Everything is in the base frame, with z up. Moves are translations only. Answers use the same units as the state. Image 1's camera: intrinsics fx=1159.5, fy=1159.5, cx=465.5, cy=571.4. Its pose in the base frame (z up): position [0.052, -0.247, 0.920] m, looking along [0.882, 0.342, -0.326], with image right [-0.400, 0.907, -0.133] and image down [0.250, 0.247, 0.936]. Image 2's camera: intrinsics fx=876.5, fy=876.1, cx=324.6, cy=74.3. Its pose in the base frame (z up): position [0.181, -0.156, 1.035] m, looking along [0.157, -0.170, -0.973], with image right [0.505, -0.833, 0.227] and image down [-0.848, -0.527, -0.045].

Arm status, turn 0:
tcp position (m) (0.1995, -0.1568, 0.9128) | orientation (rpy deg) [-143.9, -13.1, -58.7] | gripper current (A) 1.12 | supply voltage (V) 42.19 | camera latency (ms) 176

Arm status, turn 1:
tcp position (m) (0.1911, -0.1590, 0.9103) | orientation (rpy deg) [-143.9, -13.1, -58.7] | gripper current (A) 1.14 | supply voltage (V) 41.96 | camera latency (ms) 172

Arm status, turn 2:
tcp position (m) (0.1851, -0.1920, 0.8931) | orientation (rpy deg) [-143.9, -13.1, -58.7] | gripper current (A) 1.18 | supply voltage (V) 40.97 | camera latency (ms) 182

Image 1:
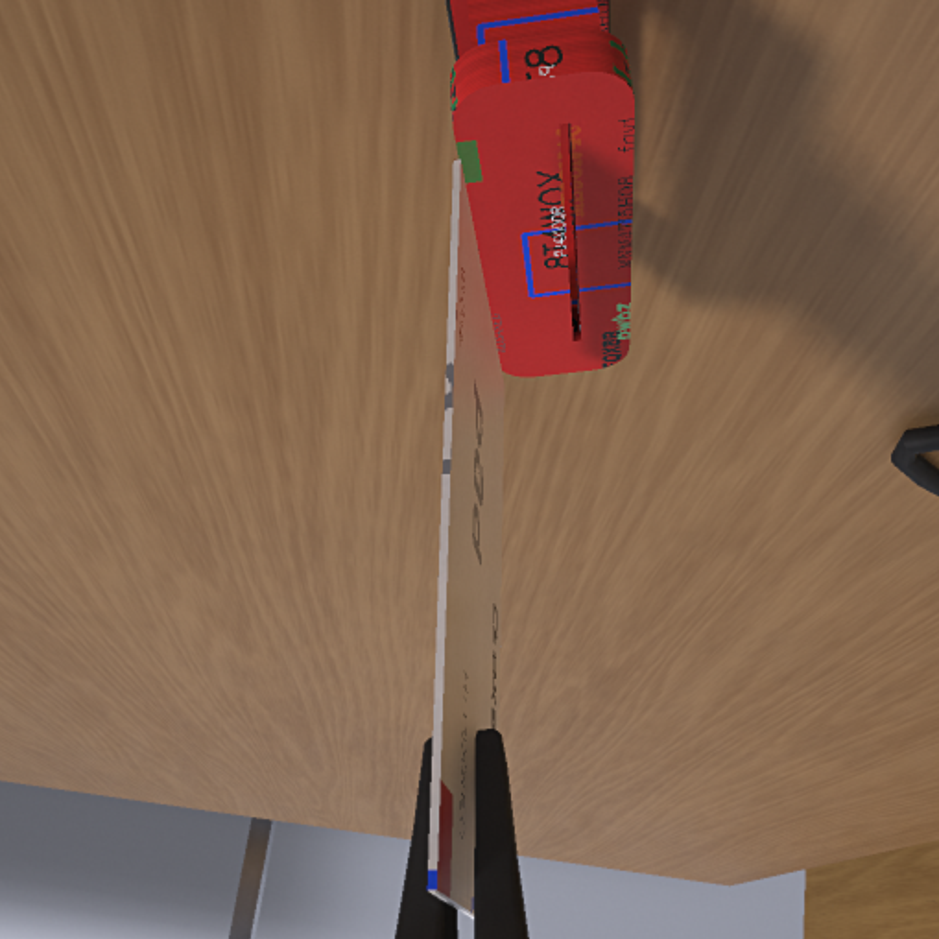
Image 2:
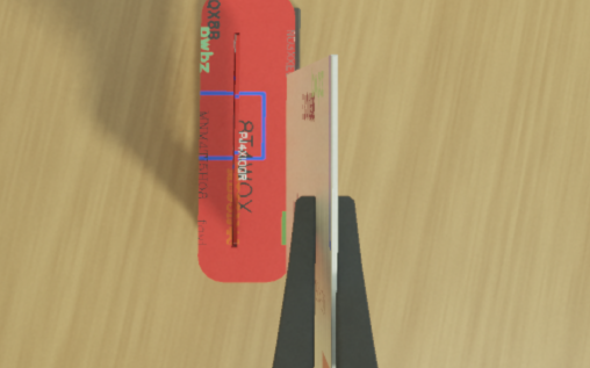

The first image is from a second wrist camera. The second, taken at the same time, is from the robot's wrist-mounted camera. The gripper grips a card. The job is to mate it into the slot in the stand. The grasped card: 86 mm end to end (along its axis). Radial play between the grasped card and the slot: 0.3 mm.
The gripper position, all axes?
(0.1851, -0.1920, 0.8931)
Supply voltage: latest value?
40.97 V
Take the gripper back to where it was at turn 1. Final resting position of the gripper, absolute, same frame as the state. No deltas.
(0.1911, -0.1590, 0.9103)
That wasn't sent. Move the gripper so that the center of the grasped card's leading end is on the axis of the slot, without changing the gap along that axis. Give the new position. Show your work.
Now at (0.1851, -0.1920, 0.8931)
Move by (0.0027, 0.0171, -0.0027)
x: 0.1851 + 0.0027 = 0.1878
y: -0.1920 + 0.0171 = -0.1749
z: 0.8931 - 0.0027 = 0.8904
Answer: (0.1878, -0.1749, 0.8904)
